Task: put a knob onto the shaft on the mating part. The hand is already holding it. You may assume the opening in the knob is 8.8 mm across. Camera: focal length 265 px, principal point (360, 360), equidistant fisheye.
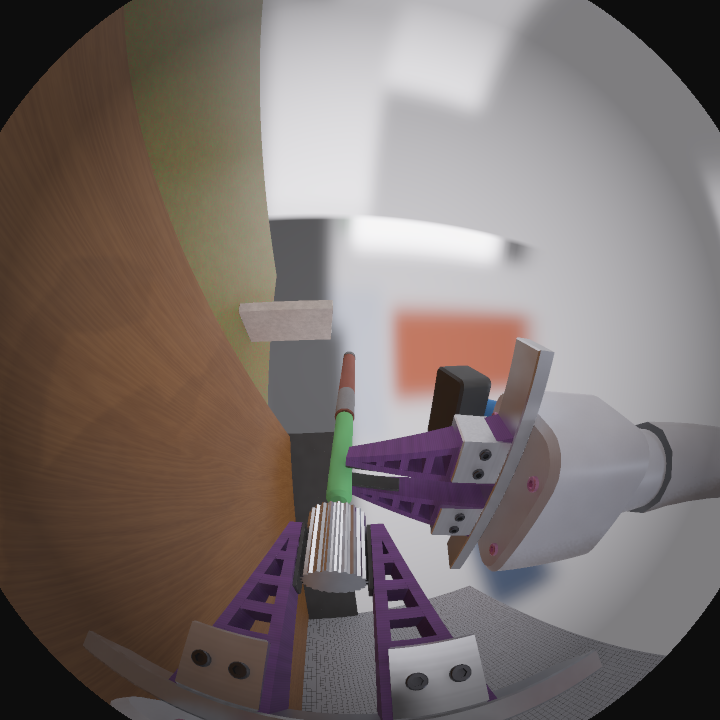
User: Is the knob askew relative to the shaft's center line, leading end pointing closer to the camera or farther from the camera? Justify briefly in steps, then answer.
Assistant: Leading end at (337, 517)
20 mm back along its center line: (334, 576)
If it were straight, that would be at (333, 574)
The difference has a component of 2.2 px farther from the camera
At about 1.6 px/mm, that's 2.2 / 1.6 = 1.4 mm
Its rear end leans asin(1.4 / 20) = 4° that way, so its leading end points closer to the camera
So: closer

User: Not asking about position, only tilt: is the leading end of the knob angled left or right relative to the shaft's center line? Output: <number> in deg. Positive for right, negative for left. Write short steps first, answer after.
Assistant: Leading end at (337, 517)
20 mm back along its center line: (334, 576)
If it were straight, that would be at (333, 574)
The difference has a component of 0.5 px right
At about 4.0 px/mm, that's 0.5 / 4.0 = 0.1 mm
Its rear end leans asin(0.1 / 20) = 0° that way
So: 0
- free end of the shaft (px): (338, 501)
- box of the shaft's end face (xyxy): [330, 496, 346, 506]
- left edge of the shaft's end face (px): (330, 500)

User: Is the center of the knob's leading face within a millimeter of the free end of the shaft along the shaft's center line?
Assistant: no
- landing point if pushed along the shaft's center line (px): (338, 501)
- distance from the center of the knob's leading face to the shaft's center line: 0.1 mm
